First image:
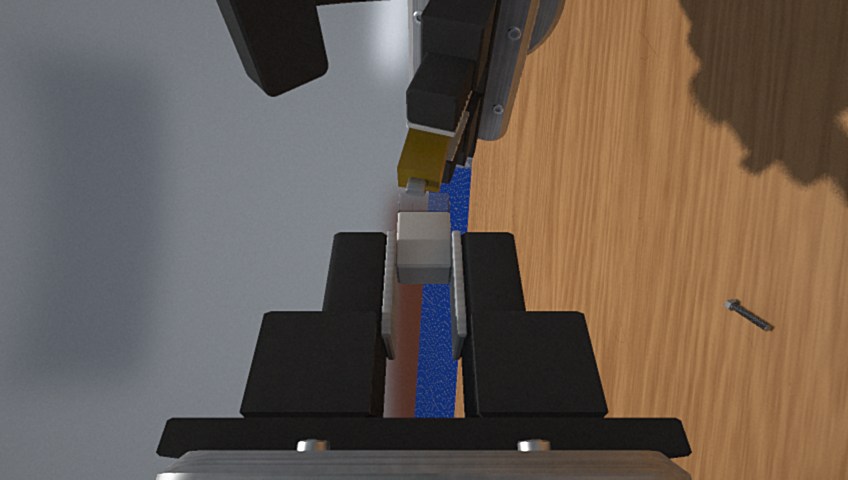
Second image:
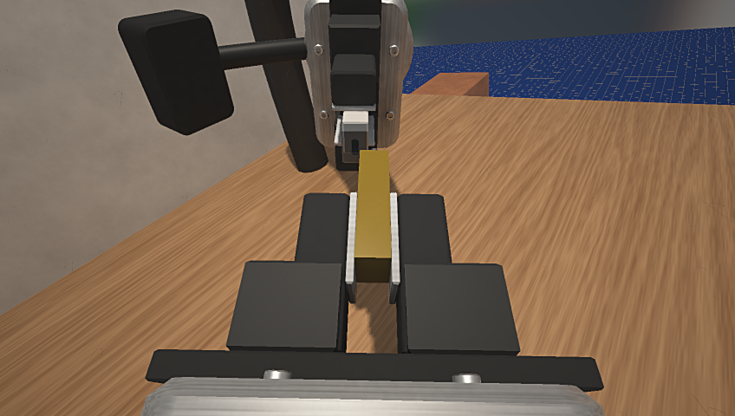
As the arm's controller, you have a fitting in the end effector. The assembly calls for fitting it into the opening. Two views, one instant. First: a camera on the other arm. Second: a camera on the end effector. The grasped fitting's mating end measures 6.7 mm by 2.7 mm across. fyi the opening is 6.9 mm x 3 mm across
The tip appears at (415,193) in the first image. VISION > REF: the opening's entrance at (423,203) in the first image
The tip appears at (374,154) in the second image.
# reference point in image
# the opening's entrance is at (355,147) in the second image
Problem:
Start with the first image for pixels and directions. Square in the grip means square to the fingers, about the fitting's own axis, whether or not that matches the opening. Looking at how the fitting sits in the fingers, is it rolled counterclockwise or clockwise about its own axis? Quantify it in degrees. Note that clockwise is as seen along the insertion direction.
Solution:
0 degrees
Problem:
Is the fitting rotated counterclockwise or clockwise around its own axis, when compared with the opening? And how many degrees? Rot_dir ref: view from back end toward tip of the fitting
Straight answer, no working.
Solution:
1 degree counterclockwise
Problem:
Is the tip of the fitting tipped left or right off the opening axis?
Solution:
left
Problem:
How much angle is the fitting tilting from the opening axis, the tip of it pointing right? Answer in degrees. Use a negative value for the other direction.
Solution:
-11
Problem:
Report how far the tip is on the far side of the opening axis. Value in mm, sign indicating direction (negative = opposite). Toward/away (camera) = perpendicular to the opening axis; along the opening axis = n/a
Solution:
7.1
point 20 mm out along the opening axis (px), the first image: (423,155)
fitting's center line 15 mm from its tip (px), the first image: (423,160)
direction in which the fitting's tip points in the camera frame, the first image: [-0.19, 0.83, -0.53]
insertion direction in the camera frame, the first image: [0.00, 0.83, -0.56]
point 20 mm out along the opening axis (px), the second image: (353,178)
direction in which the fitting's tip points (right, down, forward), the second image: [0.02, -0.78, 0.62]
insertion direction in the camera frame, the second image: [0.00, -0.65, 0.76]
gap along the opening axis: 10.0 mm
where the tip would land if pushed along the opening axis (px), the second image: (373,140)
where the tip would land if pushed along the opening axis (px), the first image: (414,218)
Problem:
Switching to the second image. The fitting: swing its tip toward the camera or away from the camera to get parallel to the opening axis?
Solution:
away
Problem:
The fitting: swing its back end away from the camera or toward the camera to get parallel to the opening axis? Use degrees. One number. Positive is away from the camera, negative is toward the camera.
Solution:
-11
